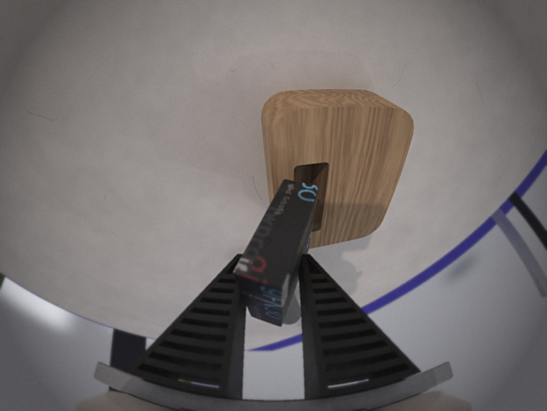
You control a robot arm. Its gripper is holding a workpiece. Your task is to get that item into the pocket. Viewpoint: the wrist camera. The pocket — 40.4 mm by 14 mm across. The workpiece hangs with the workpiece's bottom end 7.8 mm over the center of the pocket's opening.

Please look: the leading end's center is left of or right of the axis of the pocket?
Left
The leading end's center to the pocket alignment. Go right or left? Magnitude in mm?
Right, 7 mm
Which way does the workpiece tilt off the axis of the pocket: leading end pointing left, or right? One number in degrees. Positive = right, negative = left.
28
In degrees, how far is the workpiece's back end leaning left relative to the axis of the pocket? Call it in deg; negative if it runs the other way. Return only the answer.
28
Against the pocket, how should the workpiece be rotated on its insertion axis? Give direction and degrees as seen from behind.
Anticlockwise 2°
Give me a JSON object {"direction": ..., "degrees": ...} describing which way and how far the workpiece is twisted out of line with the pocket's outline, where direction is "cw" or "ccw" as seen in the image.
{"direction": "cw", "degrees": 2}
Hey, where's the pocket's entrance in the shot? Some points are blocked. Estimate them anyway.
[309, 203]
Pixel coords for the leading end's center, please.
[297, 220]
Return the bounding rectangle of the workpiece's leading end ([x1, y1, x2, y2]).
[282, 178, 319, 251]
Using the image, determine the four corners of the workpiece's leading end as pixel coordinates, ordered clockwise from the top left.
[282, 178], [319, 185], [308, 251], [282, 244]
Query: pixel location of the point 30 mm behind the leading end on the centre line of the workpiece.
[271, 285]
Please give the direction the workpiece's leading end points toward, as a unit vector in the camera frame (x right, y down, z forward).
[0.35, -0.66, 0.66]
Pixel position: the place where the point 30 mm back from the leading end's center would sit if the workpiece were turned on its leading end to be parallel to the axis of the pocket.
[318, 287]
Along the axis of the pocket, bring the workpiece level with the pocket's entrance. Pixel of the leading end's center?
[293, 207]
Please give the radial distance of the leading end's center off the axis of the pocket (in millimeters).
7 mm
